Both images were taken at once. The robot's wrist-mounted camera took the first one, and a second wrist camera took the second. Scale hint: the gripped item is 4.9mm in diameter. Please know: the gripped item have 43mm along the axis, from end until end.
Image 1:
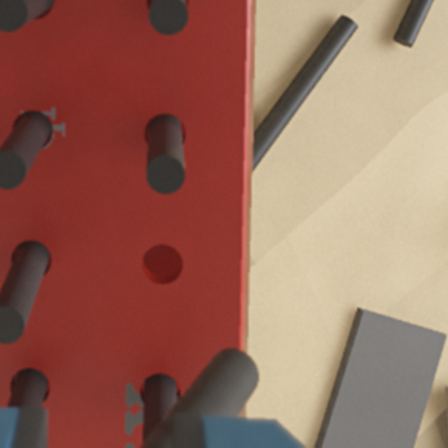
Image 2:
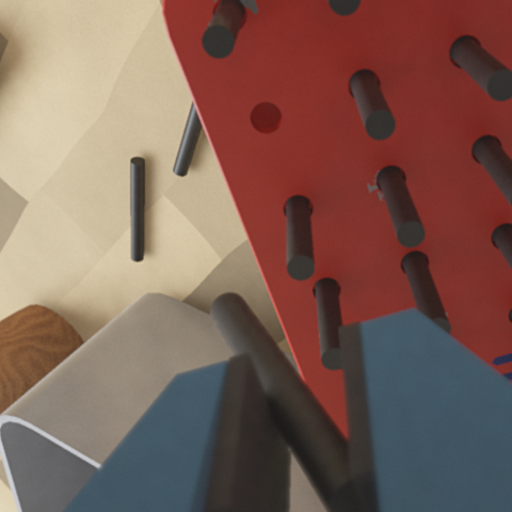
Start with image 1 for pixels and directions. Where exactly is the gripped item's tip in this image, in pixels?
x=234, y=373
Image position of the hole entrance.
x=162, y=264
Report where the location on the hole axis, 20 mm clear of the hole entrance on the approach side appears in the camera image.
x=162, y=309
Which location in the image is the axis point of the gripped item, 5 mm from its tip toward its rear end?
x=219, y=392
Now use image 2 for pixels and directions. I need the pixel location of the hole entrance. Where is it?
x=266, y=117
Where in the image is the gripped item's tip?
x=228, y=309
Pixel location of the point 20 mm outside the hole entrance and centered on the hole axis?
x=263, y=148
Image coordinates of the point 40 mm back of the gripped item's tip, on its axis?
x=342, y=481
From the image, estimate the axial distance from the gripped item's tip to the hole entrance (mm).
59.7 mm
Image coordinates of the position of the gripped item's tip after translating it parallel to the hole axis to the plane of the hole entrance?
x=247, y=165
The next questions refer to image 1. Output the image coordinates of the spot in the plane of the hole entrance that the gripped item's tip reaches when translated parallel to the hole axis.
x=208, y=214
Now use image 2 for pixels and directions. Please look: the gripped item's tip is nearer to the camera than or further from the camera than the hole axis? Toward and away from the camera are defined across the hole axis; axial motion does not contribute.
Further
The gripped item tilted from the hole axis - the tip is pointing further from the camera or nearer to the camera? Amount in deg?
Further, 8°
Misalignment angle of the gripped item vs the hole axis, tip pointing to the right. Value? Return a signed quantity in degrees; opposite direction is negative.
-17
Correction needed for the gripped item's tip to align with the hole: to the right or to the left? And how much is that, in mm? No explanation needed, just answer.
Right, 2.6 mm
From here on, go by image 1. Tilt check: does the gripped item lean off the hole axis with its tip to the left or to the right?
Right
